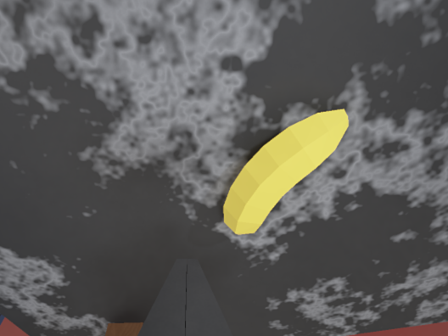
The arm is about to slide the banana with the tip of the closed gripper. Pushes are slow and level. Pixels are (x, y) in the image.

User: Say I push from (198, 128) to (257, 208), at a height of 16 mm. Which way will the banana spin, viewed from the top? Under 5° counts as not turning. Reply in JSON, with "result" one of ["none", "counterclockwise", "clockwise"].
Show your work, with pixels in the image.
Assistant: In the image, it goes mostly down.
The center of mass is at (270, 179).
The push's line passes left of the center of mass.
Pushing down, left of the center of mass, turns it counterclockwise.
Answer: {"result": "counterclockwise"}
